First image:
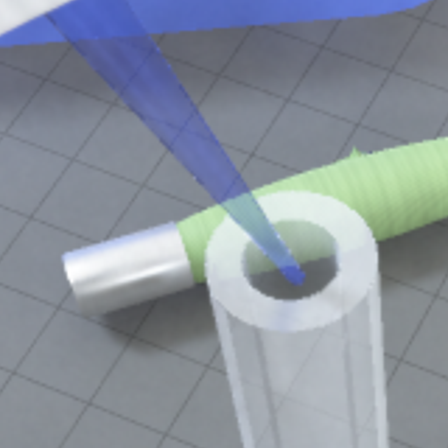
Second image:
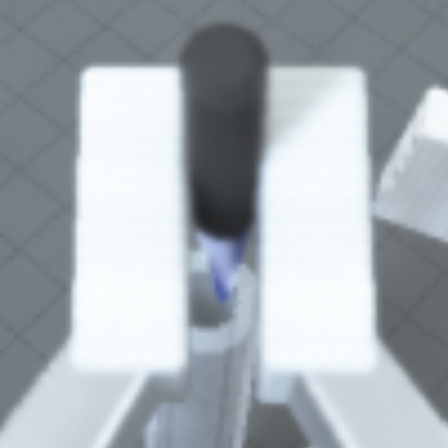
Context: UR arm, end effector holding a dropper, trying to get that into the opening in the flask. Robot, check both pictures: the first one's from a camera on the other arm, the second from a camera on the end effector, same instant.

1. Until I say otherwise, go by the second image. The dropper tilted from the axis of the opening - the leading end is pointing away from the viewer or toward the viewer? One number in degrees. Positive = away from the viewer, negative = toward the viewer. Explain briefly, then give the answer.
If it were straight, the dropper would be seen about 29° from end-on
It's seen about 10° from end-on
Its upper end leans 29 - 10 = 19° toward the viewer, so its leading end points away from the viewer
Answer: +19

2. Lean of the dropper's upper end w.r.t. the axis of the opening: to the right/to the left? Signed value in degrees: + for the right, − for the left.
-1
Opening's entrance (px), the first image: (291, 259)
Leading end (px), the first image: (297, 278)
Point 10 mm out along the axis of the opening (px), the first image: (279, 172)
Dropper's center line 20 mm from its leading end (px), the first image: (169, 113)
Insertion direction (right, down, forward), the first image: [-0.02, 0.50, 0.87]
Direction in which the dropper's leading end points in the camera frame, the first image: [0.30, 0.43, 0.85]
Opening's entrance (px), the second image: (205, 299)
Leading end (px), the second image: (224, 298)
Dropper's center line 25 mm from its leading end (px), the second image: (224, 252)
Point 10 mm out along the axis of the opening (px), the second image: (209, 253)
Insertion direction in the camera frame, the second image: [-0.05, 0.64, 0.77]
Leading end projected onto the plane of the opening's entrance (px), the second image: (223, 300)
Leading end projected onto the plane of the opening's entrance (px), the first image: (298, 281)
